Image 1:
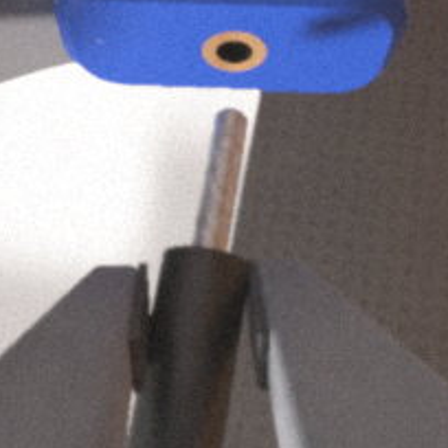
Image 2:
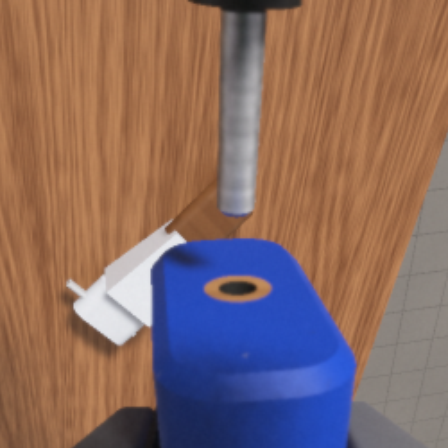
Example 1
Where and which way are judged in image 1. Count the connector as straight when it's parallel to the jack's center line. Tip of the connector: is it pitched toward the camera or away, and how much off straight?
Toward, 2°

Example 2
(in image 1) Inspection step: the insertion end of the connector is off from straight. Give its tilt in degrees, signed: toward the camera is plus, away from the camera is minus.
2°

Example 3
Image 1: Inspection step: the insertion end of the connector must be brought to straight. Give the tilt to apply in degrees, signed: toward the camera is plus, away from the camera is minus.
-2°

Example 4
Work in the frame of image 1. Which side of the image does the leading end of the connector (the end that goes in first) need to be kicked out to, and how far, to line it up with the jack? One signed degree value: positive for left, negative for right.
7°

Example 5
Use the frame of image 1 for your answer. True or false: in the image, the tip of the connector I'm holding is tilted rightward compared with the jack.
True

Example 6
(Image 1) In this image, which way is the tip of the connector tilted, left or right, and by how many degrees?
Right, 7 degrees
